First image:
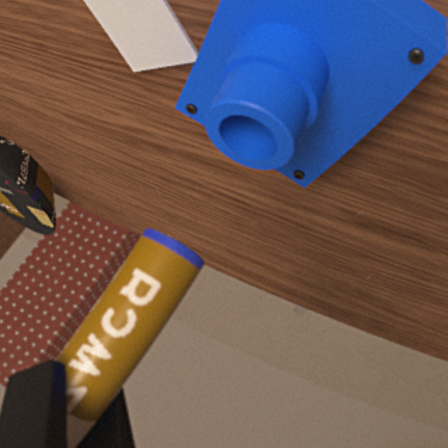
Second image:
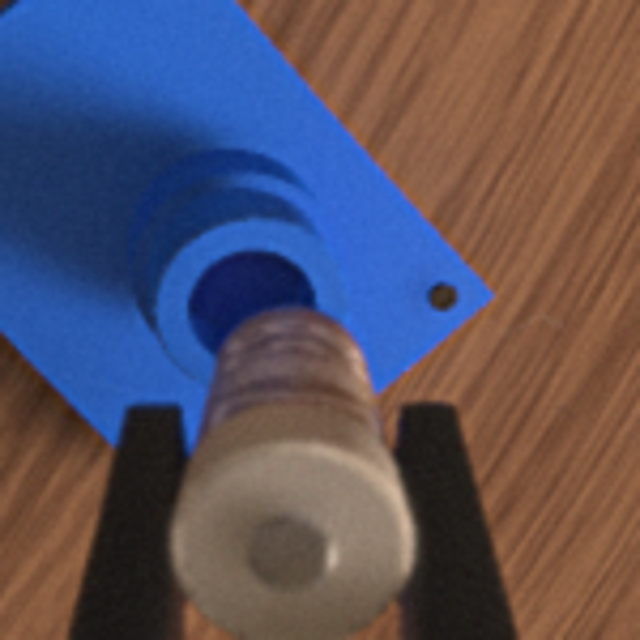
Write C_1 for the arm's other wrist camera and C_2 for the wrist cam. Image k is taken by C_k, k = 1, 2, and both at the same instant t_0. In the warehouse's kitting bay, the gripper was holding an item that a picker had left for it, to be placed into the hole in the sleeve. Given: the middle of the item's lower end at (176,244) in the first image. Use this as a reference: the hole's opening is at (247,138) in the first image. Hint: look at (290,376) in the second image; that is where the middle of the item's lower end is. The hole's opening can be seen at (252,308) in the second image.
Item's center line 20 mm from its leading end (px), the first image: (122,326)
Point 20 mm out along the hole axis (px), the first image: (211,207)
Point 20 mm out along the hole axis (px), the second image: (276,371)
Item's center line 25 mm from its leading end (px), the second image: (291,443)
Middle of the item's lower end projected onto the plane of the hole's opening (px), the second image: (251,280)
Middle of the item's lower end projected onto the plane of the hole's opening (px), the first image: (235,139)
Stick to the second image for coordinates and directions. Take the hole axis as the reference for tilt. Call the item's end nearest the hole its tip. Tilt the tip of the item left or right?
Left
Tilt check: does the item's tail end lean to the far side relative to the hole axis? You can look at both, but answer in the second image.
No
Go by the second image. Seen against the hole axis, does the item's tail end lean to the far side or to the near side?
Near side
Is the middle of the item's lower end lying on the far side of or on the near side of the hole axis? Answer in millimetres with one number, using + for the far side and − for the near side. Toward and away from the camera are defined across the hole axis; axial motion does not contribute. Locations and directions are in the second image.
-3
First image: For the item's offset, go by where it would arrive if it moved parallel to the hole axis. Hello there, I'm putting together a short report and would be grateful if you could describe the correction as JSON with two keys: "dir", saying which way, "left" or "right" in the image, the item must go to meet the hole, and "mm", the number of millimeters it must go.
{"dir": "right", "mm": 3}
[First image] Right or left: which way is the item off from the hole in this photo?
It's off to the left.
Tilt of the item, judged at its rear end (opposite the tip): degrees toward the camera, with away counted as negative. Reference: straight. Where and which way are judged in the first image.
-13°
